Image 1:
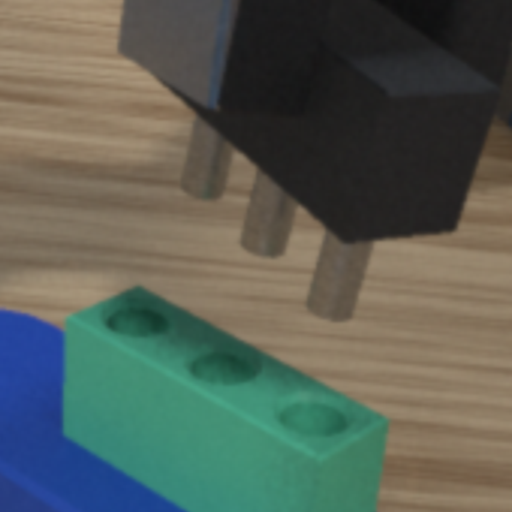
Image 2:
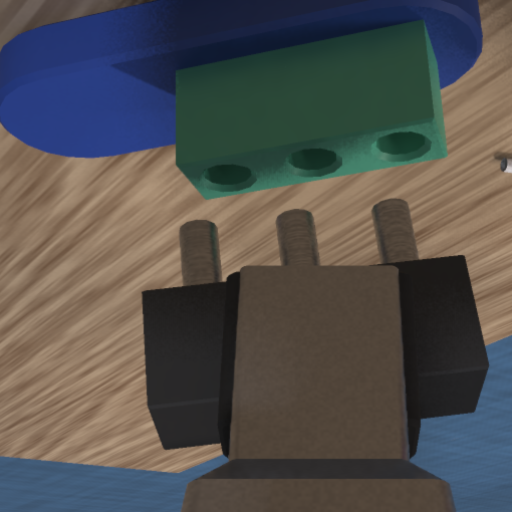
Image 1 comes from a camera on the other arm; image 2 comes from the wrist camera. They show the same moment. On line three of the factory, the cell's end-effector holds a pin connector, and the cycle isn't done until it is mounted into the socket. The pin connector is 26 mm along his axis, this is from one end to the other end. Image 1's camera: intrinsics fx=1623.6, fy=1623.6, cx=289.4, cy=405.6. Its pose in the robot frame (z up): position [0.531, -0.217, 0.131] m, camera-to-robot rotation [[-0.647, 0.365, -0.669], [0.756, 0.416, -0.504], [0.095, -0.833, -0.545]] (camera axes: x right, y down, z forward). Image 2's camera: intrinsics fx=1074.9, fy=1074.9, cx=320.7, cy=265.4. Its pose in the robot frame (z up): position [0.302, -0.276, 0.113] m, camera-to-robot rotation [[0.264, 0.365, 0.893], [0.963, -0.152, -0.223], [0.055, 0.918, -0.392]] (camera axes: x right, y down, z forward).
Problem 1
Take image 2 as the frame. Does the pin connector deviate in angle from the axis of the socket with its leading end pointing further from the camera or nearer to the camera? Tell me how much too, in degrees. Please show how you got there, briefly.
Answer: If it were straight, the pin connector would be seen about 64° from end-on
It's seen about 58° from end-on
Its back end leans 64 - 58 = 6° nearer to the camera, so its leading end points further from the camera
Answer: further, 6°
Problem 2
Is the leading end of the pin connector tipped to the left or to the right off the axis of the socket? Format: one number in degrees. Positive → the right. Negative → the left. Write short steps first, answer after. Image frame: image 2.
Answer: Leading end at (294, 219)
10 mm back along its center line: (304, 289)
If it were straight, that would be at (298, 294)
The difference has a component of 6.1 px to the right
At about 8.32 px/mm, that's 6.1 / 8.32 = 0.7 mm
Its back end leans asin(0.7 / 10) = 4° that way, so its leading end points to the left
Answer: -4
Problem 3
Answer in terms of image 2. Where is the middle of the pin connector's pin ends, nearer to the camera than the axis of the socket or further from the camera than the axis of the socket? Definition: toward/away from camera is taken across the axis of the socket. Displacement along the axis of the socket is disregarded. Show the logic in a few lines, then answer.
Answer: Image 2: leading end at (294, 219), socket at (312, 163)
Image 1: leading end at (262, 246), socket at (222, 363)
Let g be the gap along the axis, d the offset away from image 2's camera, and s the offset to the right in image 2
s ≈ -2.7 mm
In image 2 it looks 6.8 mm out along the axis: 0.88 g + 0.48 d + 0.01 s = 6.8
In image 1 it looks 3.0 mm across the axis (right is positive): -0.82 d + 0.58 s = 3.0
Solving: g = 10.8 mm, d = -5.6 mm
Answer: nearer
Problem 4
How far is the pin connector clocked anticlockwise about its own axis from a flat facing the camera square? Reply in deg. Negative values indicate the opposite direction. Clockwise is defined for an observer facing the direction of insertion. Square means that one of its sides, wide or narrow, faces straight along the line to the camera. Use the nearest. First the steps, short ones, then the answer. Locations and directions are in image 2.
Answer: Across its leading end, its midline runs from (180, 231) to (407, 207)
Square to the camera, that would run from (181, 234) to (407, 204)
So it's rolled about 3° clockwise
Answer: -3
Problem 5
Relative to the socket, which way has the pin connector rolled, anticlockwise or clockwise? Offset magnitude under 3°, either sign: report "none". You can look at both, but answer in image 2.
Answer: clockwise
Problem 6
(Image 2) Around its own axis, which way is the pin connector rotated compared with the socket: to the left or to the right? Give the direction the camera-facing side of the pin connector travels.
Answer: right
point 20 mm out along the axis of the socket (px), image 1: (238, 183)
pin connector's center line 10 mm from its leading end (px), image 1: (285, 156)
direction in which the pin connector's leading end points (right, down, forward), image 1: [-0.23, 0.82, 0.53]
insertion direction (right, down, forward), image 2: [-0.05, -0.92, 0.39]
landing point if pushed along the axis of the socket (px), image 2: (290, 143)
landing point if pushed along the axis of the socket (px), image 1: (253, 338)
